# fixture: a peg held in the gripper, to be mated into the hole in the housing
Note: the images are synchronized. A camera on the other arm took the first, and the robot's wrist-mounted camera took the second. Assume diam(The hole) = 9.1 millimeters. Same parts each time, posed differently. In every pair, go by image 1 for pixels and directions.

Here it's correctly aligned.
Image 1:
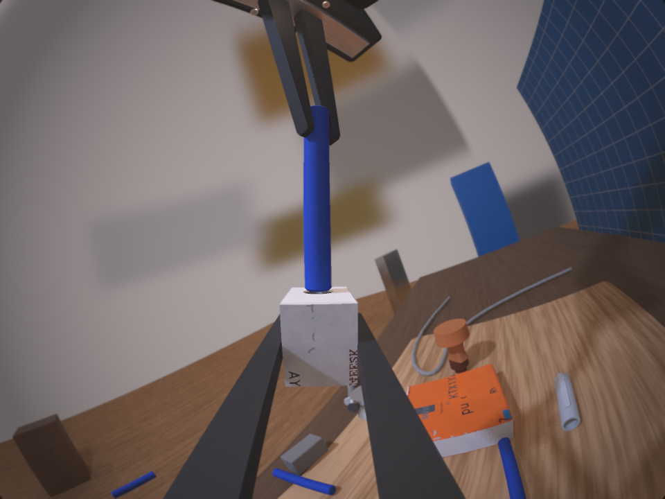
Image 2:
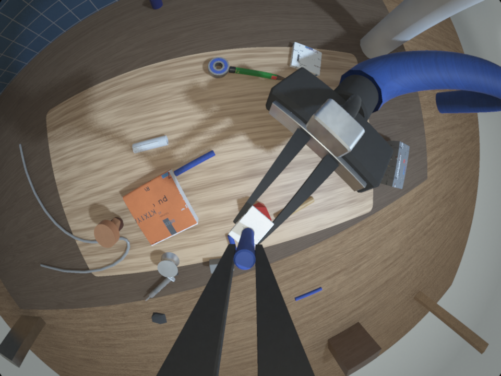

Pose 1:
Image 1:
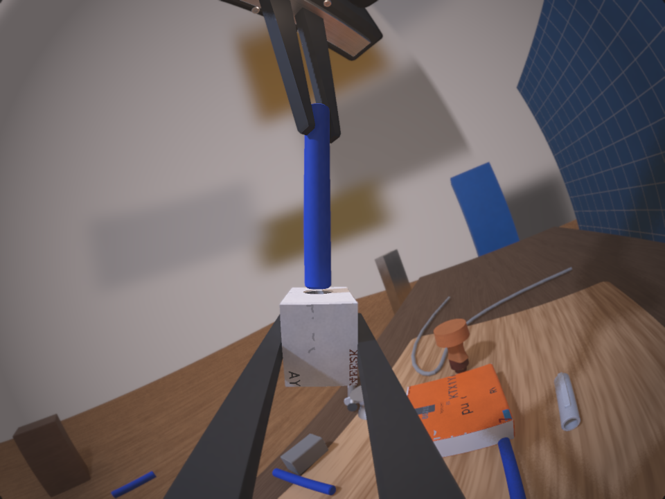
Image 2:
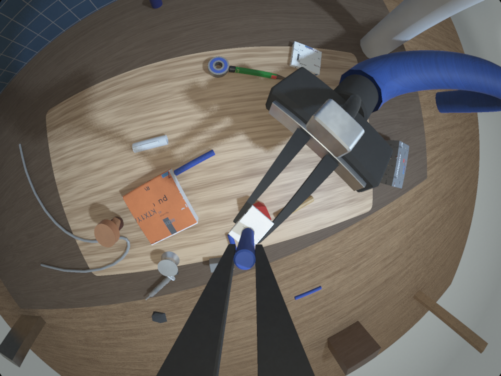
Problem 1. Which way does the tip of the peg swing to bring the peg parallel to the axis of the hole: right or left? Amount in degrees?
0°
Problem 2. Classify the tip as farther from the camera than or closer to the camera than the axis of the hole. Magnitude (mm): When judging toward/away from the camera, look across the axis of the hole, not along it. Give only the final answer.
0 mm
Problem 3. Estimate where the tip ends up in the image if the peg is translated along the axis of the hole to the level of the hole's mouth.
[318, 291]

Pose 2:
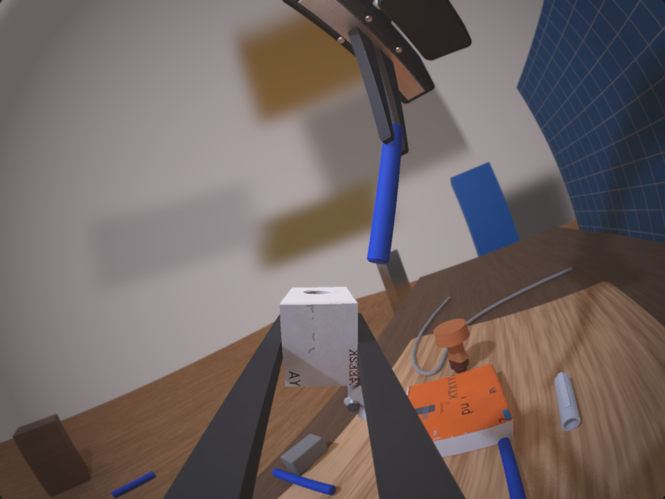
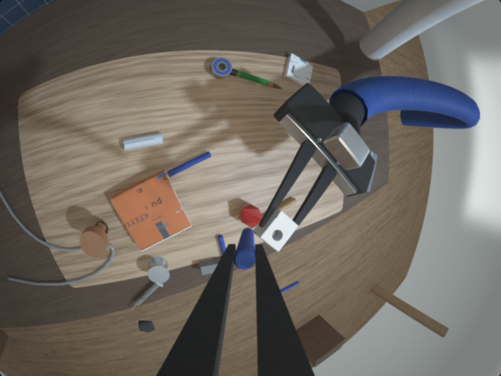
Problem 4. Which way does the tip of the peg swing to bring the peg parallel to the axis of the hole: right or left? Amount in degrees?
right, 10°
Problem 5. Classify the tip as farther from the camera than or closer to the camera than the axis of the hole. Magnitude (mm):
farther, 16 mm
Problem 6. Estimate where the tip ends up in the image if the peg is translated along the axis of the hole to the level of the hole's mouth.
[377, 284]

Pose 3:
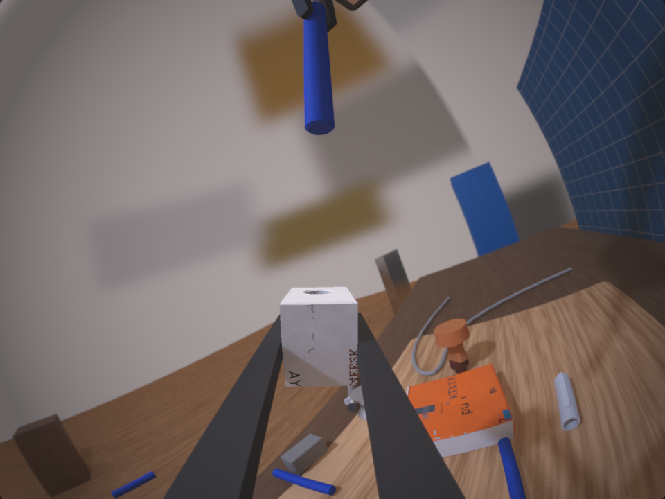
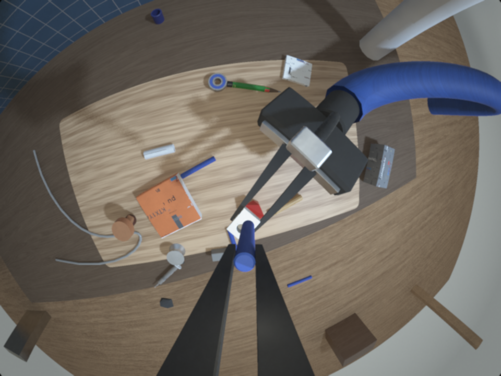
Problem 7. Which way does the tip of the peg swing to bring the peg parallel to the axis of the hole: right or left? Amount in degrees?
left, 2°
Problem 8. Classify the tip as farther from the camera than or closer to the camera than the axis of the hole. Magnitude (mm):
closer, 14 mm
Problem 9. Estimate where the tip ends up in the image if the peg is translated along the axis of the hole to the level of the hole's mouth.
[322, 299]

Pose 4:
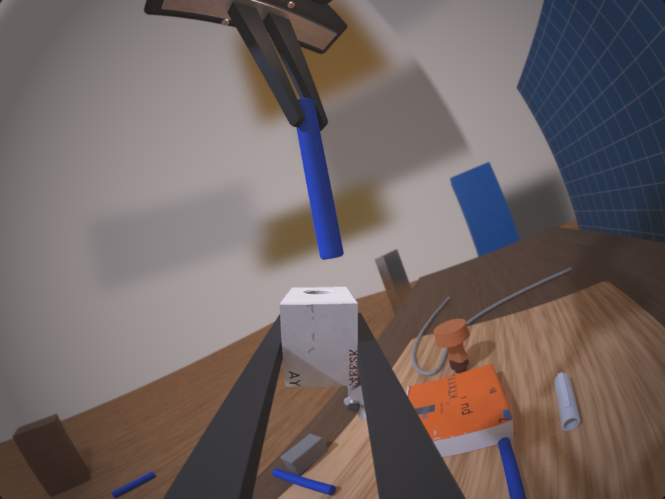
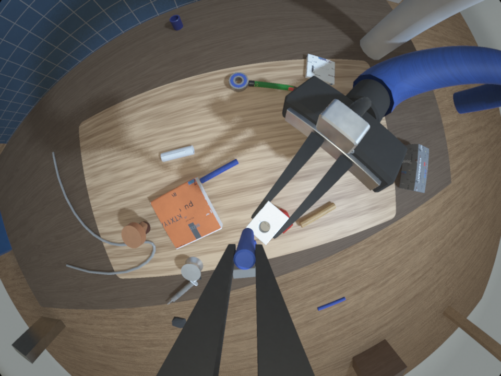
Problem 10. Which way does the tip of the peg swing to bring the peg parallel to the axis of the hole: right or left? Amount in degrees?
left, 10°
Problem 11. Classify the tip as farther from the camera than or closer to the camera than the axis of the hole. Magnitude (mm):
farther, 10 mm
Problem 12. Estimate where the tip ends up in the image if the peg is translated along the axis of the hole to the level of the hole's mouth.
[332, 286]
